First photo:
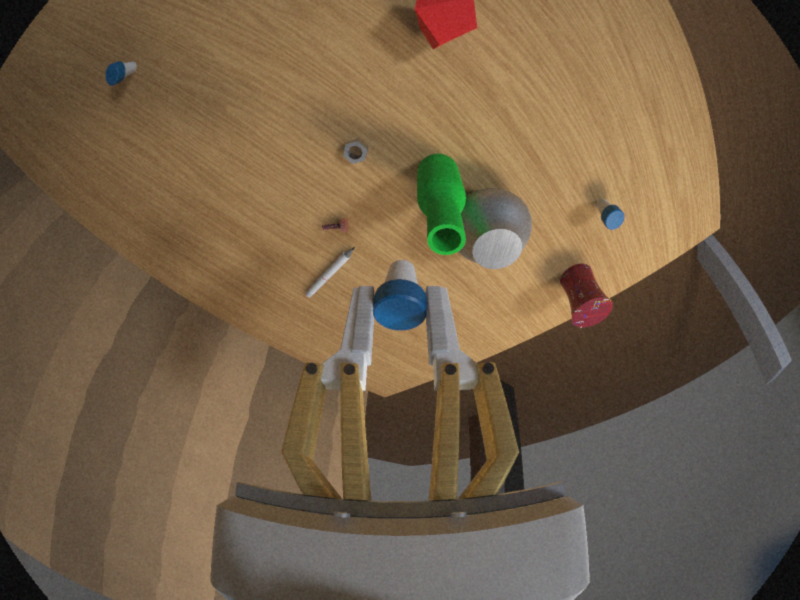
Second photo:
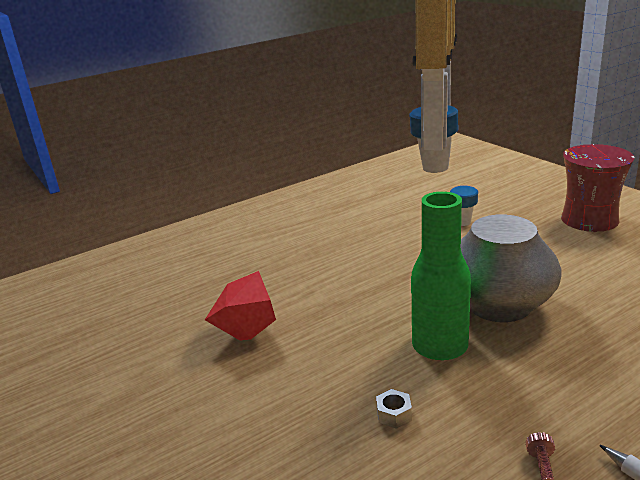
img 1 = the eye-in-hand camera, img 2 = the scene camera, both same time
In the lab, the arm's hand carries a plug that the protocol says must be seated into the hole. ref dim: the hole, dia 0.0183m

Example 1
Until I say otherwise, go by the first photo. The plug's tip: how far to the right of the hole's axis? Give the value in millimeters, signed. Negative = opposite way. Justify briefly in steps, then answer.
Tip at [401, 269], hole at [446, 240]
Gap along the axis ≈ 30.5 mm
Pushed straight in, it lands at [404, 236]
Its miss has a component of 42.2 px to the left
Scale that way ≈ 1.64 px/mm
Offset = 42.2 / 1.64 = 25.7 mm
Final answer: -25.7
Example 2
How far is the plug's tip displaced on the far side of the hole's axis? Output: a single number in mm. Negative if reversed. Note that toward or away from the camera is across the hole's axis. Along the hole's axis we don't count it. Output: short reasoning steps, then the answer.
The first photo: tip at [401, 269], hole at [446, 240]
The second photo: tip at [435, 168], hole at [441, 199]
Let g be the gap along the axis, d the offset away from the first photo's camera, and s the offset to the right in the first photo
s ≈ -25.8 mm
In the first photo it looks 12.9 mm out along the axis: 0.6 g + 0.79 d + 0.1 s = 12.9
In the second photo it looks 16.9 mm out along the axis: 0.91 g + 0.01 d + 0.42 s = 16.9
Solving: g = 30.5 mm, d = -3.6 mm
Final answer: -3.6
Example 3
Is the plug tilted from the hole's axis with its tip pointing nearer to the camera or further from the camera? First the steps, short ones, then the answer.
If it were straight, the plug would be seen about 43° from end-on
It's seen about 40° from end-on
Its rear end leans 43 - 40 = 3° nearer to the camera, so its tip points further from the camera
Final answer: further
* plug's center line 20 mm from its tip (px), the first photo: [400, 296]
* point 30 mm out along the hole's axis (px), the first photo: [450, 273]
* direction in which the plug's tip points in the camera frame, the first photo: [0.04, -0.72, 0.69]
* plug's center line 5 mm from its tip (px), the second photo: [435, 159]
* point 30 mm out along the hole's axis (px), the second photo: [441, 152]
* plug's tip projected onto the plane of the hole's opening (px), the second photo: [435, 218]
